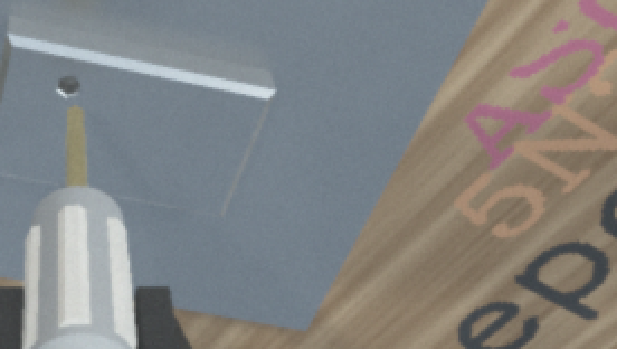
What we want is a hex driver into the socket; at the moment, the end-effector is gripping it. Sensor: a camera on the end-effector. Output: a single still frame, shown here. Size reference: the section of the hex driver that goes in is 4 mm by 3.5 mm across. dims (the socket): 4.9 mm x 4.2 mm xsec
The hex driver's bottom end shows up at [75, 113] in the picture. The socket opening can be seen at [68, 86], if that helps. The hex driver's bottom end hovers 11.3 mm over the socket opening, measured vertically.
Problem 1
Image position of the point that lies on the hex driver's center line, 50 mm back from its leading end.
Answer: [78, 257]
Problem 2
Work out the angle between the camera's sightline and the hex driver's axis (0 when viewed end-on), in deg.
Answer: 27 degrees
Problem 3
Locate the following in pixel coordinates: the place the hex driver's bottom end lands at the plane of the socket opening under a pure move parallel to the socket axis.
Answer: [75, 85]
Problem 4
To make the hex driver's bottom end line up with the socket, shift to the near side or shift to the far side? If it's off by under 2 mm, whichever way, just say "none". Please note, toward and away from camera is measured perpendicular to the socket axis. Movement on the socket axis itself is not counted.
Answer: none
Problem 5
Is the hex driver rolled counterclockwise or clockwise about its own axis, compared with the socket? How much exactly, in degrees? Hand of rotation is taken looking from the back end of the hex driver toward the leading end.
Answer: Unclear from this view: somewhere between 3 degrees counterclockwise and 35 degrees counterclockwise. I'd look again from closer, or from another side.
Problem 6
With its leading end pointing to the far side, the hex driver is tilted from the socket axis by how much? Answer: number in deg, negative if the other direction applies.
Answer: 4
